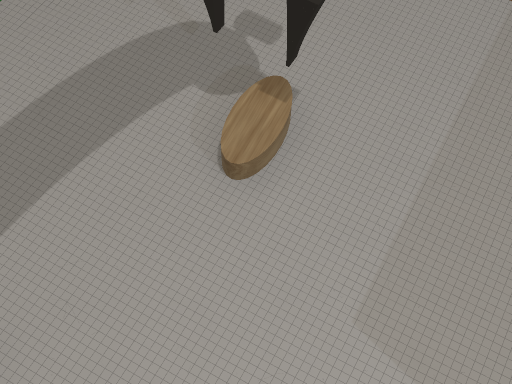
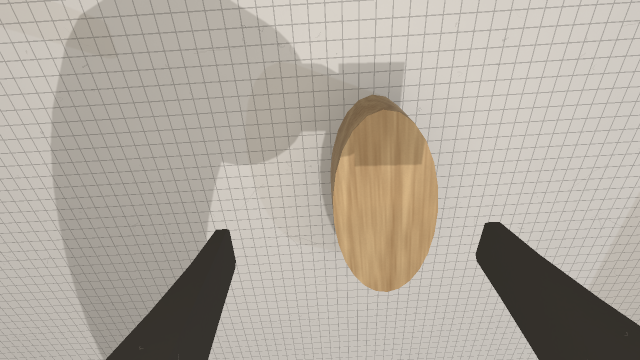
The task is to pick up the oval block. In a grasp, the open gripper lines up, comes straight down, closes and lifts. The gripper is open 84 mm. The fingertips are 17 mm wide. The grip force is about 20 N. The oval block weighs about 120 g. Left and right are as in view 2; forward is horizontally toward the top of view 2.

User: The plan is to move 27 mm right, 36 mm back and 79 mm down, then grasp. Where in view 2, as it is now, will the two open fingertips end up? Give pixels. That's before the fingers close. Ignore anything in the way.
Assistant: [313, 204] and [446, 201]

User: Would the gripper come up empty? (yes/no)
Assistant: no

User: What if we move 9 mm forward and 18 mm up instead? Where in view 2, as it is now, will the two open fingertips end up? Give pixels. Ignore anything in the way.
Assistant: [212, 263] and [520, 255]

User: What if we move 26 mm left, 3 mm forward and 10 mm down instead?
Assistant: [167, 221] and [398, 215]

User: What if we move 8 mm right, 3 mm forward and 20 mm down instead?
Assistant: [264, 206] and [477, 200]

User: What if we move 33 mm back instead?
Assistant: [245, 310] and [458, 304]
